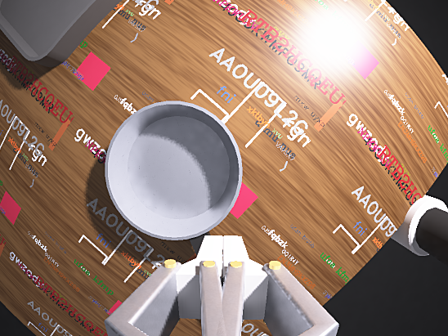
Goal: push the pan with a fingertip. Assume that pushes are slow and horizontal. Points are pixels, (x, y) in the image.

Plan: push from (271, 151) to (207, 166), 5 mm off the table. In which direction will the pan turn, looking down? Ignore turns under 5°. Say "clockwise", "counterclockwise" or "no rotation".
no rotation
